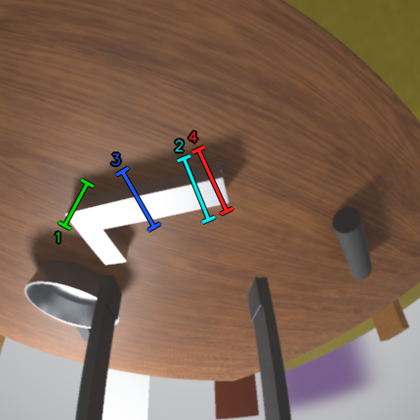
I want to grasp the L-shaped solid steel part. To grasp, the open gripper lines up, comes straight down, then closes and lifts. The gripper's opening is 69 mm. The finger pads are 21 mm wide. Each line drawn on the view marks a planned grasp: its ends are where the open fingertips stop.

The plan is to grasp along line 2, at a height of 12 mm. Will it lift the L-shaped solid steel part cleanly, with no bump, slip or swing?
No.
